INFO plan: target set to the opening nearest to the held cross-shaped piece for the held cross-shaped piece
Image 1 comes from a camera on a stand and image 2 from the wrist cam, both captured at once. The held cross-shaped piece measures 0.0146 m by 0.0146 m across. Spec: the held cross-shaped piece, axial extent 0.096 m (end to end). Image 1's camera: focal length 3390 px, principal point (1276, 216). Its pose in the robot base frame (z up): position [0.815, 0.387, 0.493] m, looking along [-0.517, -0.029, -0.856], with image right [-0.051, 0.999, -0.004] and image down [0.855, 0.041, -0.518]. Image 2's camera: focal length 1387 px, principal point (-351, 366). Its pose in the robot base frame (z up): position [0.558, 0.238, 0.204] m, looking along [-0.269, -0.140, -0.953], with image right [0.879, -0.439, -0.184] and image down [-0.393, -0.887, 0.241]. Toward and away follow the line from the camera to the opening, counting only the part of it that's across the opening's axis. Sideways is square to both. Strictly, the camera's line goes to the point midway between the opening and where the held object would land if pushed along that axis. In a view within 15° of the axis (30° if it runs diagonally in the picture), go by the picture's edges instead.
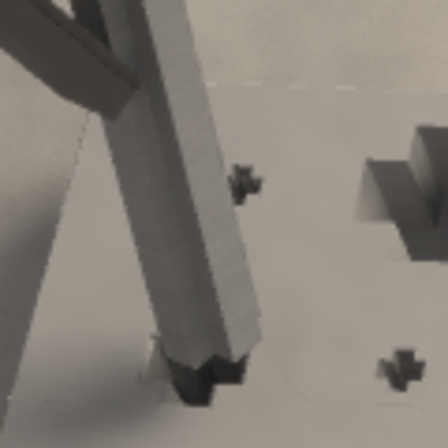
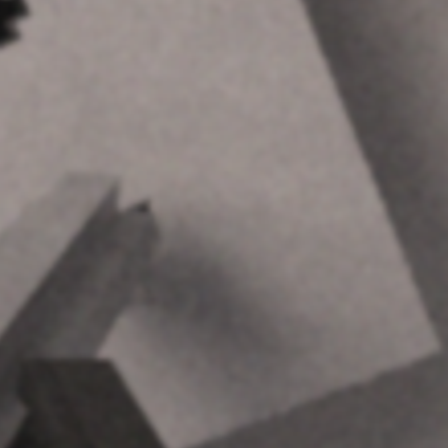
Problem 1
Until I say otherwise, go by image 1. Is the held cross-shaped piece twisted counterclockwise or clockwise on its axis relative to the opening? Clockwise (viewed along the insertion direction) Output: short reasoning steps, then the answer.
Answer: Across its tip, its midline runs from (180, 362) to (245, 309)
Matched to the opening, that would run from (199, 366) to (227, 305)
So it's rolled about 26° clockwise
Answer: Clockwise
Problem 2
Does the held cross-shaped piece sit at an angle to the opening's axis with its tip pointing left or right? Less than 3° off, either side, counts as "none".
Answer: Left
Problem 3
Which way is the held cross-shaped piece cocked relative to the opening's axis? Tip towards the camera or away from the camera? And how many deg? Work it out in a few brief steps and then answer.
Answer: Tip at (213, 335)
50 mm back along its center line: (147, 78)
If it were straight, that would be at (118, 166)
The difference has a component of 79.2 px away from the camera
At about 5.56 px/mm, that's 79.2 / 5.56 = 14.2 mm
Its back end leans asin(14.2 / 50) = 16° that way, so its tip points towards the camera
Answer: 16° towards
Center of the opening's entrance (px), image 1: (195, 360)
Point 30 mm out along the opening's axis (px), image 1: (140, 265)
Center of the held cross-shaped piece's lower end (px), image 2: (88, 232)
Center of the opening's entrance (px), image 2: (101, 255)
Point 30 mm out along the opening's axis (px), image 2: (137, 302)
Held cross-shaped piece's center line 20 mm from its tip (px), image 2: (49, 286)
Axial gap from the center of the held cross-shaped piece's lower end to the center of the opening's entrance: 7.4 mm
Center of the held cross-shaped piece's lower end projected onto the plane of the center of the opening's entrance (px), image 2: (81, 223)
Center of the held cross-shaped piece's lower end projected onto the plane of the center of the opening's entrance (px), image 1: (226, 358)
